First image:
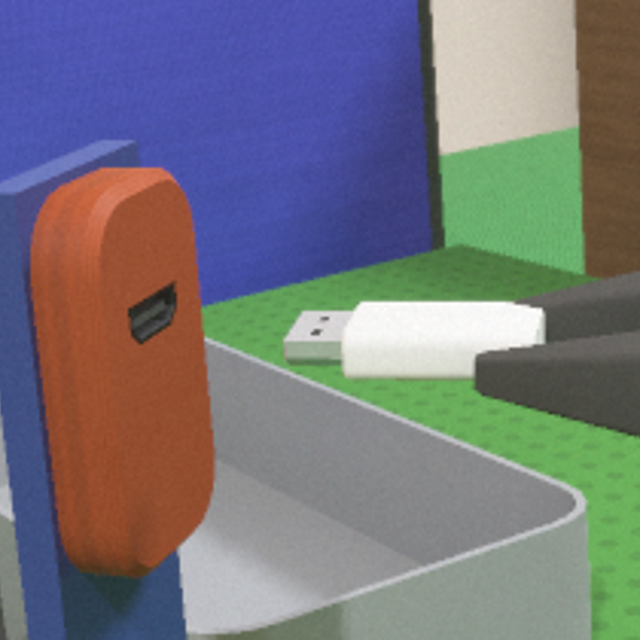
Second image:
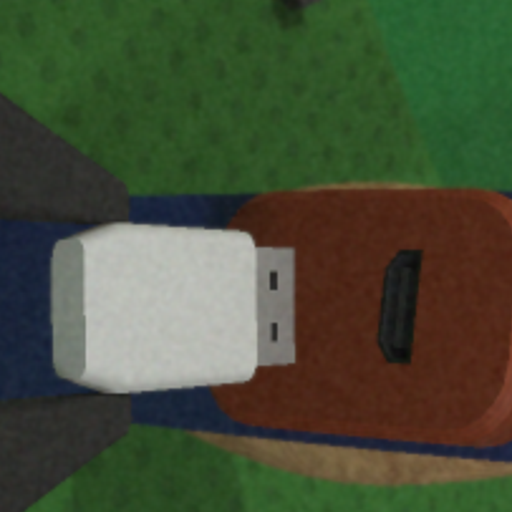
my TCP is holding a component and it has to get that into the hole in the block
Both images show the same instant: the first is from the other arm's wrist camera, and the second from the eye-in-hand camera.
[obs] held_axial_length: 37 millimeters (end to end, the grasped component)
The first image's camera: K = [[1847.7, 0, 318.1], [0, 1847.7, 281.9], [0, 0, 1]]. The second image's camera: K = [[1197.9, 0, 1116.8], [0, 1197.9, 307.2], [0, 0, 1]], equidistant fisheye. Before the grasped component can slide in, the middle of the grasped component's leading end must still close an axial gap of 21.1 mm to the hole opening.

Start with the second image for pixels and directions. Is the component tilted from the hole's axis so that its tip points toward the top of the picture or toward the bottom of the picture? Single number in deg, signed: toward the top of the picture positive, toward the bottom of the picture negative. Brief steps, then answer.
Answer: Tip at [282, 306]
30 mm back along its center line: [112, 308]
If it were straight, that would be at [119, 260]
The difference has a component of 47.7 px toward the bottom of the picture
At about 9.63 px/mm, that's 47.7 / 9.63 = 5.0 mm
Its rear end leans asin(5.0 / 30) = 10° that way, so its tip points toward the top of the picture
Final answer: 10
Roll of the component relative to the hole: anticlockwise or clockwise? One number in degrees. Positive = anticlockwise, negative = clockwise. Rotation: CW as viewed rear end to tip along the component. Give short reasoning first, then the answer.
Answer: Across its tip, its midline runs from [282, 249] to [283, 362]
Matched to the hole, that would run from [283, 249] to [281, 362]
So it's rolled about 2° anticlockwise
Final answer: 2
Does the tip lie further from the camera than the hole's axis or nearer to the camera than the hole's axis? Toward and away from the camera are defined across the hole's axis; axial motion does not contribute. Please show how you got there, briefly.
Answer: The second image: tip at [282, 306], hole at [398, 306]
The first image: tip at [293, 339], hole at [153, 314]
Let g be the gap along the axis, d the offset away from the second image's camera, and s the offset downward in the second image
s ≈ 4.2 mm
In the second image it looks 15.0 mm out along the axis: 0.58 g + 0.82 d - 0.02 s = 15.0
In the first image it looks 20.9 mm out along the axis: 0.89 g + 0.05 d + 0.44 s = 20.9
Solving: g = 21.2 mm, d = 3.4 mm
Final answer: further
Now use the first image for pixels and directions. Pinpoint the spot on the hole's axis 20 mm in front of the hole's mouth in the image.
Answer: [275, 319]
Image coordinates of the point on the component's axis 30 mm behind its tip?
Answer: [493, 340]
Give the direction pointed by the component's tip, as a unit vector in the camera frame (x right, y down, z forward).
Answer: [-0.98, 0.00, 0.21]
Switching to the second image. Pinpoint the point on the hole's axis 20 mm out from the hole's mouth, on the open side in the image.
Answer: [314, 280]
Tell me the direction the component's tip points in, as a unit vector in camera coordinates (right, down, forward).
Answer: [0.02, -0.01, 1.00]
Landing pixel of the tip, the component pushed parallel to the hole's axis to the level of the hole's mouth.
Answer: [372, 330]
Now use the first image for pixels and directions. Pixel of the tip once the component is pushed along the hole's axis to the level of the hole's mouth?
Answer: [166, 334]
